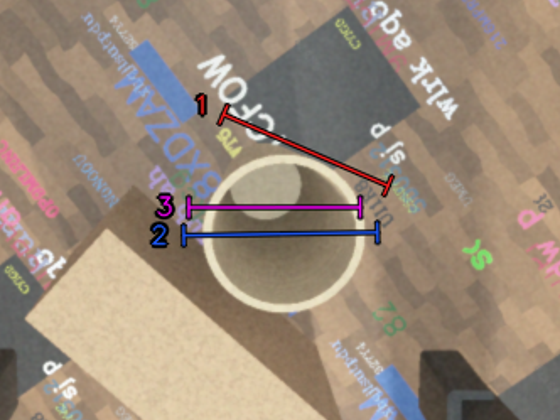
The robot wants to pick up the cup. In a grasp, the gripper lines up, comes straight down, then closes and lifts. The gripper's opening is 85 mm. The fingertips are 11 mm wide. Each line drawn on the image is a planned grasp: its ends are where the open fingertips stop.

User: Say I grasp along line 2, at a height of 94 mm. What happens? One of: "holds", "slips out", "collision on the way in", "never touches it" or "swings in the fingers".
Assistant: holds
